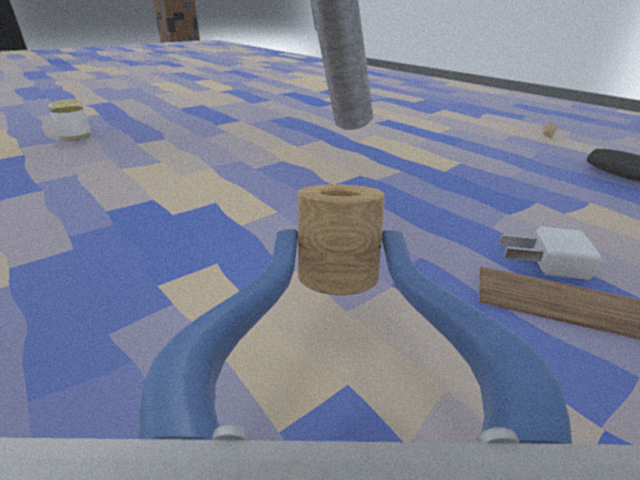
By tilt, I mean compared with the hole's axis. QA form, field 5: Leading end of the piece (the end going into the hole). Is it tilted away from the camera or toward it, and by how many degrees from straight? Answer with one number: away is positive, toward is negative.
21°
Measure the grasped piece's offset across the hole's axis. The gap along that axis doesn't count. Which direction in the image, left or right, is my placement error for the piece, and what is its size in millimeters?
Right, 3.3 mm
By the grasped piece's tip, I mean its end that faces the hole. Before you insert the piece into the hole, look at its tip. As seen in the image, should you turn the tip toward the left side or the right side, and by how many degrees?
The left side, 12 degrees
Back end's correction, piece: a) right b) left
a
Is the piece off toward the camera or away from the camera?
toward the camera
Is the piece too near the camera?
Yes
